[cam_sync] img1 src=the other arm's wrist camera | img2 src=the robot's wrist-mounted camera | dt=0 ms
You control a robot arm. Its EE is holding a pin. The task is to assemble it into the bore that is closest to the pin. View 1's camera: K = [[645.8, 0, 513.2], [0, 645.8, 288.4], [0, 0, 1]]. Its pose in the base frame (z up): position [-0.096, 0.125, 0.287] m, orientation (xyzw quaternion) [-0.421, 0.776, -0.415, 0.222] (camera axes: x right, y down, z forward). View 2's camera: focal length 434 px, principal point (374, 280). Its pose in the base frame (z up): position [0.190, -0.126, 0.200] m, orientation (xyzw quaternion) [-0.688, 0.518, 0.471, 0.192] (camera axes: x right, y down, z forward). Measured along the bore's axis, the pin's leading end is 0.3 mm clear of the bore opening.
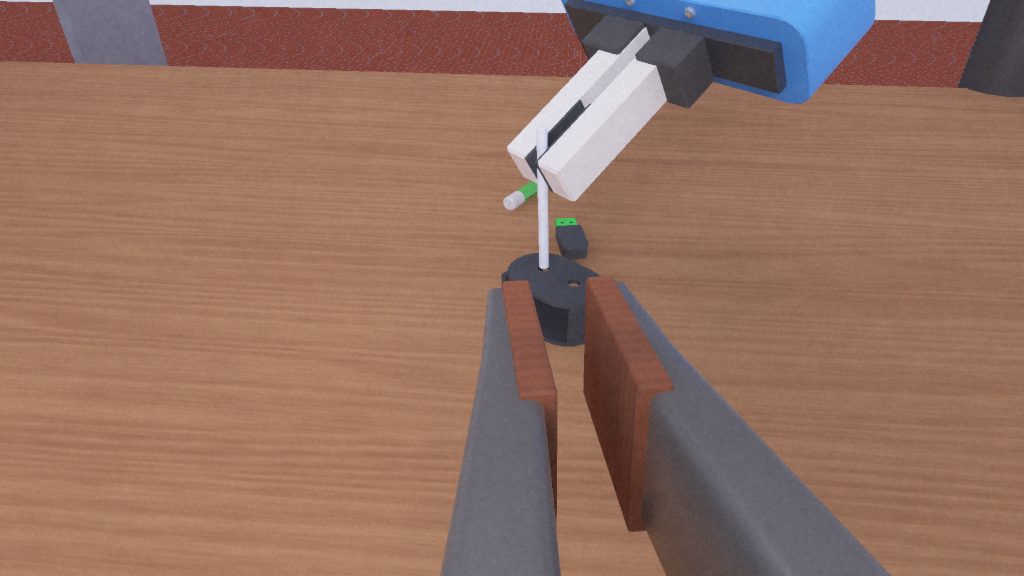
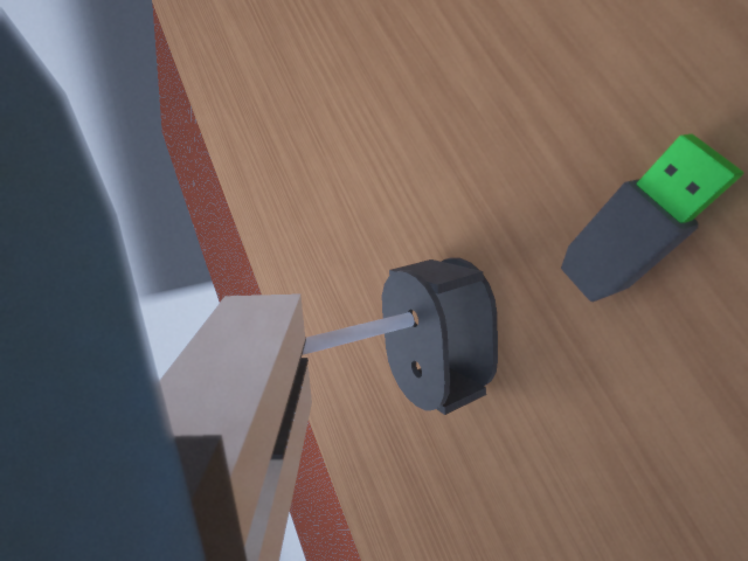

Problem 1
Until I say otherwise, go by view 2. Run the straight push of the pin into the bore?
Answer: Not yet. Swing the pin's back end 3° toward the bottom of the picture and 2° away from the viewer, pivoting on its tip. Then push it straight in.
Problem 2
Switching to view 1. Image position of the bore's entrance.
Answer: (543, 267)
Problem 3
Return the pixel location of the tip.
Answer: (544, 267)
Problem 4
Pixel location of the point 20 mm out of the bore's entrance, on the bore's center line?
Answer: (545, 231)
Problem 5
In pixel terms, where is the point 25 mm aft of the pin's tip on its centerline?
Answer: (543, 219)
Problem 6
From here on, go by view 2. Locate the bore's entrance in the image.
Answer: (412, 318)
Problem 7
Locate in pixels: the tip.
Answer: (411, 318)
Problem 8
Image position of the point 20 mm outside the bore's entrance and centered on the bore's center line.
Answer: (360, 335)
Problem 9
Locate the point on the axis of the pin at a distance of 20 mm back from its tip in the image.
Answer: (359, 332)
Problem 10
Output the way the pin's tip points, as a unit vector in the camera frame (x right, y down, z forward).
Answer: [0.85, -0.16, 0.51]
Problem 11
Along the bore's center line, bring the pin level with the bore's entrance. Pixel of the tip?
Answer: (412, 318)
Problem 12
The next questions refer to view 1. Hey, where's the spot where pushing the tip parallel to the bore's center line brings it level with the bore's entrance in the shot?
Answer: (544, 268)
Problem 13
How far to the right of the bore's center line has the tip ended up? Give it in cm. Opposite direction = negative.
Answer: 0.00
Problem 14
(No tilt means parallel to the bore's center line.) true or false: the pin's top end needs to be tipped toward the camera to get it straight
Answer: true
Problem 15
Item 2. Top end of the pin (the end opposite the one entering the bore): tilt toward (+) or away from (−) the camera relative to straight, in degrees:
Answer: -3°
